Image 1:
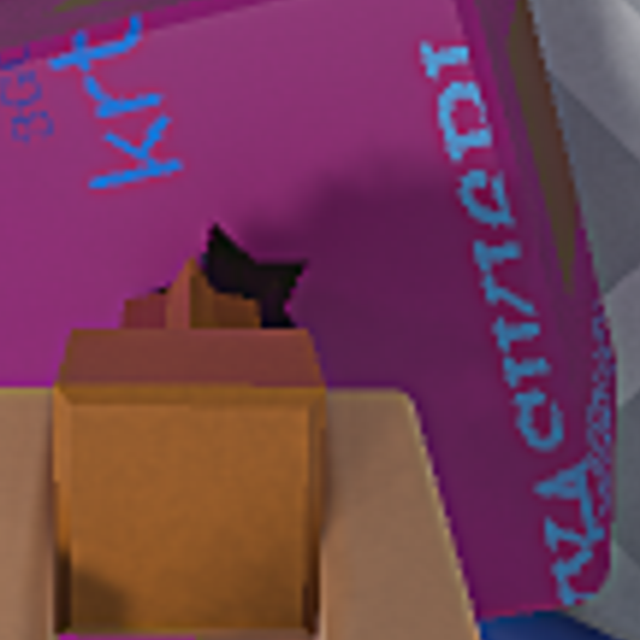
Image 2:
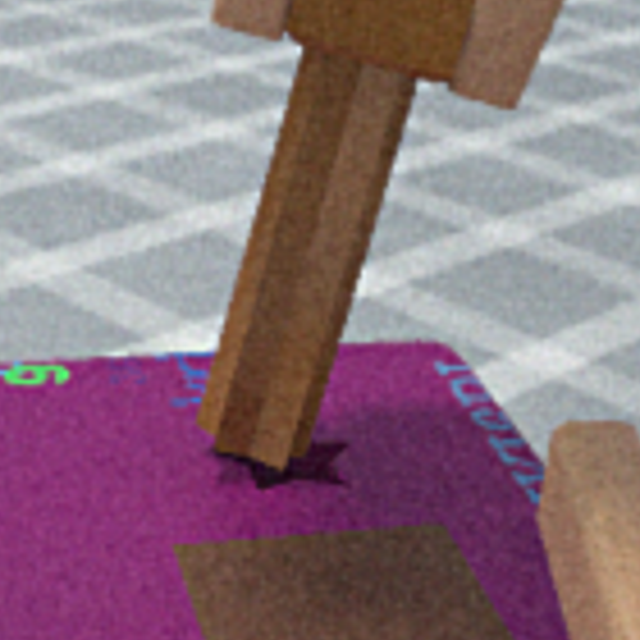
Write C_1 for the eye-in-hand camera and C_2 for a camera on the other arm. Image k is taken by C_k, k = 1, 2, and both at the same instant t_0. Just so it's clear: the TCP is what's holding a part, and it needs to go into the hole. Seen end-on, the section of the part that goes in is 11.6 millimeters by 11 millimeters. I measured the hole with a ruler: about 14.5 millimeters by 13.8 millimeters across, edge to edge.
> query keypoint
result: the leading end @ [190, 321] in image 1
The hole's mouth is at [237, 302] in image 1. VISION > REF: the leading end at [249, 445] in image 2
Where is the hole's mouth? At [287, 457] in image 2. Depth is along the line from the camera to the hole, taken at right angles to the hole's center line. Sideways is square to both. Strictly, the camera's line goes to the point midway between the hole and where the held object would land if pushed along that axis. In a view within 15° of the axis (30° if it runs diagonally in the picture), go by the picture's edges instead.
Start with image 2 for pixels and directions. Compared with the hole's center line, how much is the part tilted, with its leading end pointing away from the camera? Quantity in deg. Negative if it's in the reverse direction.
-11
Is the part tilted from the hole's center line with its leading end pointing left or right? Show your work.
Leading end at [249, 445]
30 mm back along its center line: [335, 154]
If it were straight, that would be at [262, 155]
The difference has a component of 73.1 px right
At about 10.77 px/mm, that's 73.1 / 10.77 = 6.8 mm
Its rear end leans asin(6.8 / 30) = 13° that way, so its leading end points left
Answer: Left
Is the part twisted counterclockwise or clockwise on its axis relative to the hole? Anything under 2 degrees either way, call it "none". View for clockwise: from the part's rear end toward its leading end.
Clockwise
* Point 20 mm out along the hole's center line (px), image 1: [185, 397]
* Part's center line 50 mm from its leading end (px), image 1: [188, 483]
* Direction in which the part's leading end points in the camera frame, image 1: [-0.01, -0.24, 0.97]
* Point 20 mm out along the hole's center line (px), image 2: [298, 272]
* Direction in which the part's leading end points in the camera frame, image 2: [-0.27, 0.92, 0.28]
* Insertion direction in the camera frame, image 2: [-0.03, 0.89, 0.46]
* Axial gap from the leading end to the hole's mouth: 1.8 mm
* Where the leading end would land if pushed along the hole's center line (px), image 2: [248, 461]
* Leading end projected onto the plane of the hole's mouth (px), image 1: [195, 313]
